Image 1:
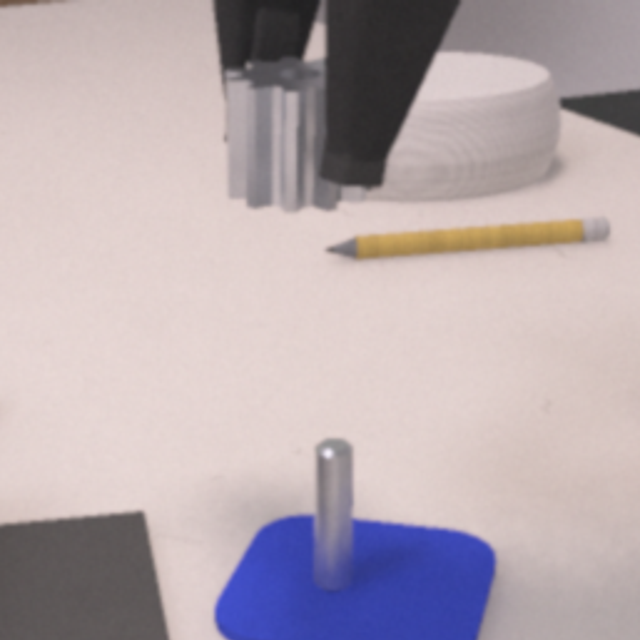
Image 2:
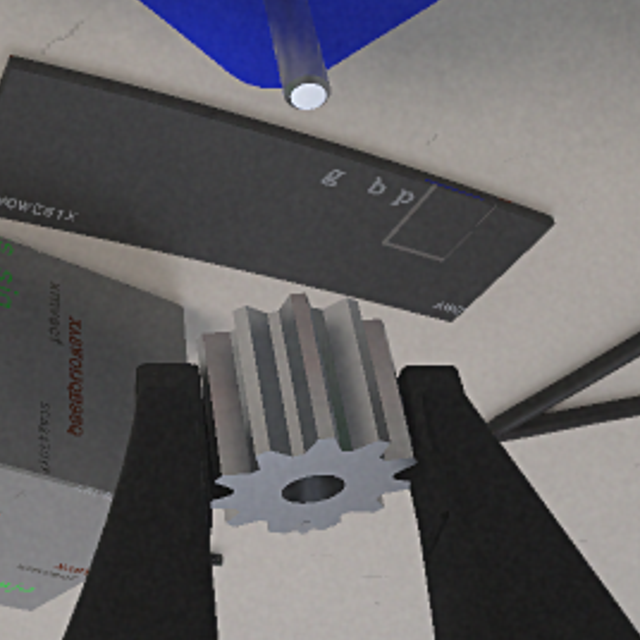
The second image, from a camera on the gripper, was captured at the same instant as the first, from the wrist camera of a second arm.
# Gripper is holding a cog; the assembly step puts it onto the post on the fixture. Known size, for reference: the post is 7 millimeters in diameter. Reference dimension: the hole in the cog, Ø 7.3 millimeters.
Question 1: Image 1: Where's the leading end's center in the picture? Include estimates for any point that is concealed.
(298,190)
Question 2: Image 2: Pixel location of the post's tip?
(308,96)
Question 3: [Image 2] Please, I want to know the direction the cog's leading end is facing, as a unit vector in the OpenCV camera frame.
[-0.05, -0.87, 0.49]
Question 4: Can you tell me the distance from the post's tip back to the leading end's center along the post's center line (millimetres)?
43.0
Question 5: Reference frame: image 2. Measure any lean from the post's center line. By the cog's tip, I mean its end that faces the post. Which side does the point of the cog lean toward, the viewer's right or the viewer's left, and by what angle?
The viewer's left, 3°
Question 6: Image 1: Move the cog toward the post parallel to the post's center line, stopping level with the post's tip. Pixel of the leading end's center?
(299,430)
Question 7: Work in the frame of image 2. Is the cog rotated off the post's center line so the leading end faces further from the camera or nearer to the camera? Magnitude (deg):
1° nearer
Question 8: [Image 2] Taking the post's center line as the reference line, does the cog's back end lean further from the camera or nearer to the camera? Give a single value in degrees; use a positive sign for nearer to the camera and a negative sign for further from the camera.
-1
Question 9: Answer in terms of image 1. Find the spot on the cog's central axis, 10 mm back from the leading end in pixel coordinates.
(299,127)
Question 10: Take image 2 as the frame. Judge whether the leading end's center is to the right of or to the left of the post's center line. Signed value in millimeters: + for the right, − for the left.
-8.6
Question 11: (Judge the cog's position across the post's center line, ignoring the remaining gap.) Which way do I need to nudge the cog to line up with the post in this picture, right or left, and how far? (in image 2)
Right, 8.6 mm
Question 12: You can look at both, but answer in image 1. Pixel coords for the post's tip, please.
(334,444)
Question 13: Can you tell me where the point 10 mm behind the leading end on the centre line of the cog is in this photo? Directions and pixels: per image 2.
(301,424)
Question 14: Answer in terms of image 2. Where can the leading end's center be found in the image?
(288,352)
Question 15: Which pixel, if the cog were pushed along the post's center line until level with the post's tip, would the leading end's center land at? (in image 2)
(250,106)
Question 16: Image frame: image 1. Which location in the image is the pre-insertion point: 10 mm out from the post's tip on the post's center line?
(334,391)
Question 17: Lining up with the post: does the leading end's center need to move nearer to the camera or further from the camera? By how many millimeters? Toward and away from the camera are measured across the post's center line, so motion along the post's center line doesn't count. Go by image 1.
5.9 mm nearer
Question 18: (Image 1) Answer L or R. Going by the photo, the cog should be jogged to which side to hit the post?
R
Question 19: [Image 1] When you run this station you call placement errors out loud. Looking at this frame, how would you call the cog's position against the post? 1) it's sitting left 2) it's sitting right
1
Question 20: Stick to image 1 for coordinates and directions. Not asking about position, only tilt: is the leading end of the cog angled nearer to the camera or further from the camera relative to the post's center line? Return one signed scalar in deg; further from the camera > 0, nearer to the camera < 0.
2
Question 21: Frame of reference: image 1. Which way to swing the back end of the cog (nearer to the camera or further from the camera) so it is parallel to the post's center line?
further
